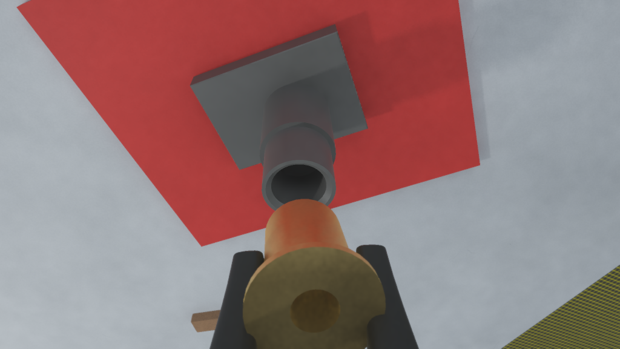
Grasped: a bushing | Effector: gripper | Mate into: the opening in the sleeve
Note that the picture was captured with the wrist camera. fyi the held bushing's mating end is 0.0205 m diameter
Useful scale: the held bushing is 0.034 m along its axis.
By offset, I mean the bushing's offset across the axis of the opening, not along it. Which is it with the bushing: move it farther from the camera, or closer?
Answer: Move it farther from the camera, 18.1 mm.

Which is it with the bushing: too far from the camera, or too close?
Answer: Too close to the camera, 18.1 mm.

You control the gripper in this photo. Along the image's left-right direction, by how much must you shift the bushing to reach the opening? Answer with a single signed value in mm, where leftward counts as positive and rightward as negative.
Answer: +0.9 mm

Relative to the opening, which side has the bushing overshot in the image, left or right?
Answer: Right

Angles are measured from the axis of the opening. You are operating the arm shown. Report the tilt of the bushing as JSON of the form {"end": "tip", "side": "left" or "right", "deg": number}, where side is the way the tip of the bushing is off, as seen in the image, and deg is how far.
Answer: {"end": "tip", "side": "left", "deg": 3}

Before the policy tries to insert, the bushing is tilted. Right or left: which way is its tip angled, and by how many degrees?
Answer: Left, 3 degrees

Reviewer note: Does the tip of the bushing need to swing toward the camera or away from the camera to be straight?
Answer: The tip needs to swing 20° toward the camera.

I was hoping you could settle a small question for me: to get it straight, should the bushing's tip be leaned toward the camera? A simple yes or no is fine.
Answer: Yes
